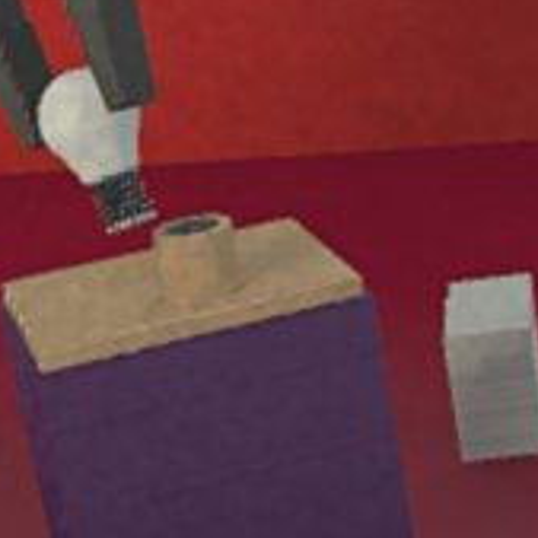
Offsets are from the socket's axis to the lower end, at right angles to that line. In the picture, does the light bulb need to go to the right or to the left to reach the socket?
It needs to go to the right.
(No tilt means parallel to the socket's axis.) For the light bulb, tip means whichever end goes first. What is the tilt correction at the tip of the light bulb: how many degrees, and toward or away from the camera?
18° away from the camera
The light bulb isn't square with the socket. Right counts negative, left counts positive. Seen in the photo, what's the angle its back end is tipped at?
10°
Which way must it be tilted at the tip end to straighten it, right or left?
left
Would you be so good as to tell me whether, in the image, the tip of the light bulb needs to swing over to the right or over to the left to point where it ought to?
It needs to swing 10° over to the left.
